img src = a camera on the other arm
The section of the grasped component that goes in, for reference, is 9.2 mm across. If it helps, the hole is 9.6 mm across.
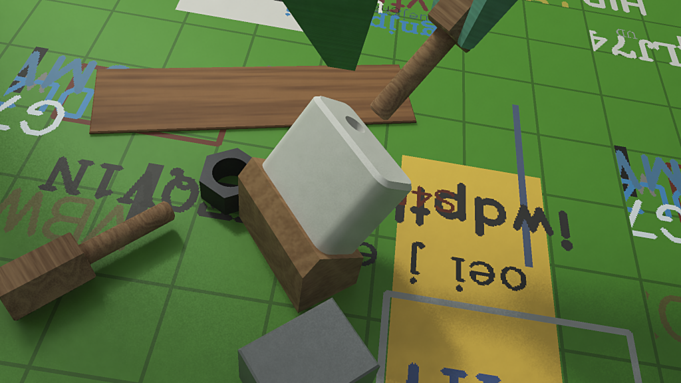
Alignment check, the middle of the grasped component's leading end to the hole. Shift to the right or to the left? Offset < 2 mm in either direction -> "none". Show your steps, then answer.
Leading end at x=377, y=113, hole at x=355, y=124
Gap along the axis ≈ 8.0 mm
Pushed straight in, it lands at x=364, y=128
Its miss has a component of 10.3 px to the right
Scale that way ≈ 2.53 px/mm
Offset = 10.3 / 2.53 = 4.1 mm
So: left
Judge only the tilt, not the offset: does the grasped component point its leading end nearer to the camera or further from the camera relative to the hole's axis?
nearer
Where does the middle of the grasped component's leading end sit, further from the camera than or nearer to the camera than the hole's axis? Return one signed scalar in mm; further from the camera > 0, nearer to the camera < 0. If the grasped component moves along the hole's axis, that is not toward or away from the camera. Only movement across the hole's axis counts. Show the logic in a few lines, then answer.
Leading end at x=377, y=113, hole at x=355, y=124
Gap along the axis ≈ 8.0 mm
Pushed straight in, it lands at x=364, y=128
Its miss has a component of 2.9 px further from the camera
Scale that way ≈ 0.77 px/mm
Offset = 2.9 / 0.77 = 3.8 mm
So: 3.8
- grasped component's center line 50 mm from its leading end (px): x=466, y=12
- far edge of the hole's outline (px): x=357, y=121
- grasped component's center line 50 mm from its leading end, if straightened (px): x=464, y=10
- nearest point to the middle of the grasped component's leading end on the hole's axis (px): x=367, y=109
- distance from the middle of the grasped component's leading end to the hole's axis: 5.5 mm
